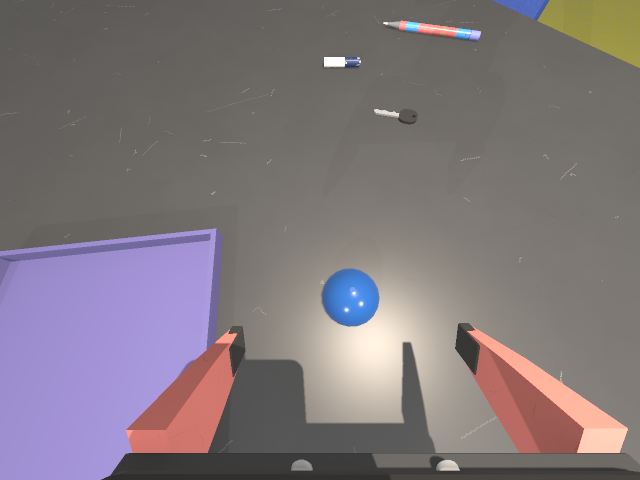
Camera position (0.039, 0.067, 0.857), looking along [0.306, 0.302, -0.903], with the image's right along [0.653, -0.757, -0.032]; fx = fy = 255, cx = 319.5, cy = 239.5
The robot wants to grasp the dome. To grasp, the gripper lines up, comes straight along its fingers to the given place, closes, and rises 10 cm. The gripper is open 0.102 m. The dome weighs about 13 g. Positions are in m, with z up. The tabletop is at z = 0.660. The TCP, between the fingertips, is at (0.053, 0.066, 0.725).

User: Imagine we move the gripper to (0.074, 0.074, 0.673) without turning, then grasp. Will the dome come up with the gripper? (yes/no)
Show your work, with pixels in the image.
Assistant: Open fingertips: (280, 312) and (426, 310)
Their height above the table: 0.013 m
Way in: clear.
The fingers overlap it by 0.003 m from their tips.
They meet a corner or a slope.
That's too steep for friction to hold.
Answer: no

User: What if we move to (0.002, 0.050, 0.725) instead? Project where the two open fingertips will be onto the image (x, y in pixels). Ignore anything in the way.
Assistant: (175, 468) and (428, 468)

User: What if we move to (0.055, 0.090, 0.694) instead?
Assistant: (235, 313) and (399, 311)

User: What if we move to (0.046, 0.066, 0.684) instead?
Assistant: (255, 353) and (419, 351)

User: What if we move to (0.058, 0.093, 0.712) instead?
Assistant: (225, 301) and (405, 298)

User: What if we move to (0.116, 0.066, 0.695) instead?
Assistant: (327, 266) and (482, 263)

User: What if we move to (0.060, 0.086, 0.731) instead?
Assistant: (223, 298) and (430, 295)

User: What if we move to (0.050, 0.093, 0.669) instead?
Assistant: (238, 322) and (382, 320)

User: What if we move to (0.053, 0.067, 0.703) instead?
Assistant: (255, 340) and (436, 338)
